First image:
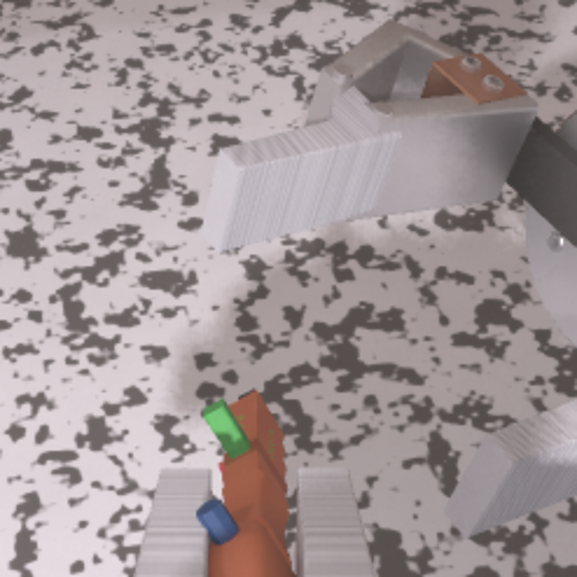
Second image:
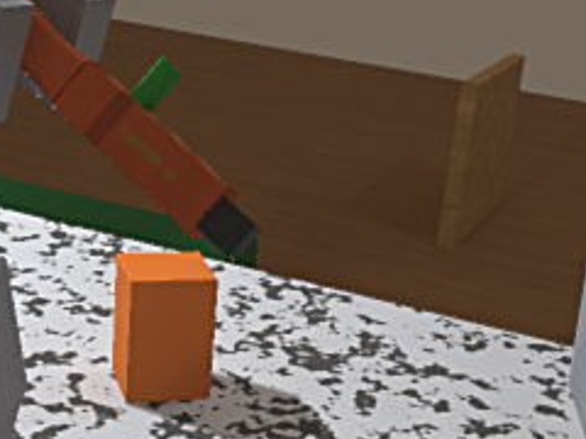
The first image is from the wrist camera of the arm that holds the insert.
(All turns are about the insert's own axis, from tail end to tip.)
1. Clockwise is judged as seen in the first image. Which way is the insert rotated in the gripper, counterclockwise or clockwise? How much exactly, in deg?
counterclockwise, 29.9 degrees
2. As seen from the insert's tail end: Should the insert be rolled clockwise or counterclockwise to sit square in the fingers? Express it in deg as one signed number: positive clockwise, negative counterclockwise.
29.9
